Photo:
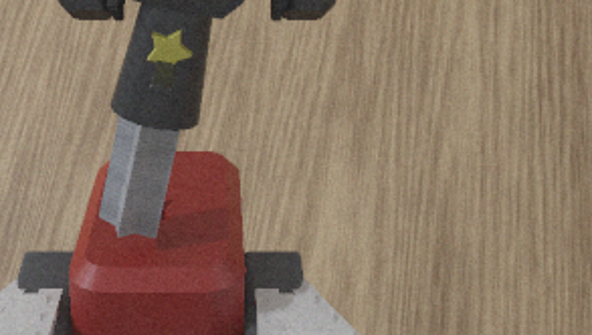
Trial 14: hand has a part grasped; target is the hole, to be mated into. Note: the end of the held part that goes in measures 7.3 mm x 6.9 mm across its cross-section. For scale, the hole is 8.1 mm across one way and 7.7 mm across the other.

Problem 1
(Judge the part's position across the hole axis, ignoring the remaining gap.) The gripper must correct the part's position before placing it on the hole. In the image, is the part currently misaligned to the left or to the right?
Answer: To the left
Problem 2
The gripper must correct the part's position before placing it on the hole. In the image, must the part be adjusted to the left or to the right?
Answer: To the right
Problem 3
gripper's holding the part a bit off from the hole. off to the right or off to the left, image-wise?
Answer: to the left
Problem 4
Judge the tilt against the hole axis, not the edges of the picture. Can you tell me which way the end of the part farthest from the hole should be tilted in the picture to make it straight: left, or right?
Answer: Left
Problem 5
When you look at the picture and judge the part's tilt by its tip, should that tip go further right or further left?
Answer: The tip should go further right.
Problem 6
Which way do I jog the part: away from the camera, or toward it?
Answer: away
